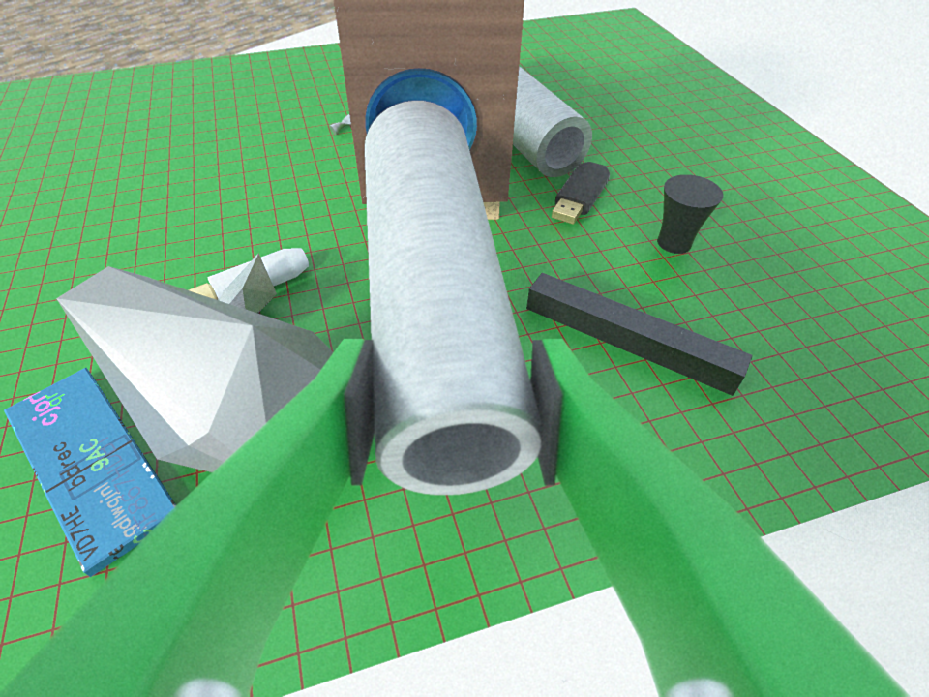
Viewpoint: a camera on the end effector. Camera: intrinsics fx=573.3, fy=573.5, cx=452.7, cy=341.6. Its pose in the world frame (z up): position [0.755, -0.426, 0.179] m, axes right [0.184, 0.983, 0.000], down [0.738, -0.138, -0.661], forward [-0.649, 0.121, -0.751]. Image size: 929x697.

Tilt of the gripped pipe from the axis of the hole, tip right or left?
left
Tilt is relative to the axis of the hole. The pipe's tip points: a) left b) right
a
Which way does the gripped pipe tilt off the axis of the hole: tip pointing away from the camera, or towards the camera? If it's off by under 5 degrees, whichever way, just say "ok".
ok
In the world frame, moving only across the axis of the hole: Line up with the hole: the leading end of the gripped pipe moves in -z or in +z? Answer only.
-z
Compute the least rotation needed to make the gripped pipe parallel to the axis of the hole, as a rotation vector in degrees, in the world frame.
[0, 0, -5]
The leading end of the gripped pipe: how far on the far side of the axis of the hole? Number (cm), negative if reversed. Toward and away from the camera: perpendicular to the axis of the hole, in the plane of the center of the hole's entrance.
-0.4
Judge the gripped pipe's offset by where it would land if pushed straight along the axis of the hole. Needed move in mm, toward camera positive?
-4 mm
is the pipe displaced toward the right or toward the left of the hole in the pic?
toward the left
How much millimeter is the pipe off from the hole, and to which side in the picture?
2 mm to the left
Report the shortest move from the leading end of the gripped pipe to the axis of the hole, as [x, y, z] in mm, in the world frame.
[0.2, 1.2, -4.5]
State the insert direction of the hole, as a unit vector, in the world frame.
[-0.99, 0.16, 0.00]
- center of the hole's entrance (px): (421, 127)
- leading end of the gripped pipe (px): (416, 150)
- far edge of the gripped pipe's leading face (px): (415, 194)
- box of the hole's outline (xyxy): [374, 80, 467, 168]
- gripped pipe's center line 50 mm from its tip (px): (430, 244)
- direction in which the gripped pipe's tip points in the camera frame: [-0.12, -0.74, 0.66]
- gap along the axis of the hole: 2.4 cm
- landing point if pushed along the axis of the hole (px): (417, 115)
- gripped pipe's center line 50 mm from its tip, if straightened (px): (413, 245)
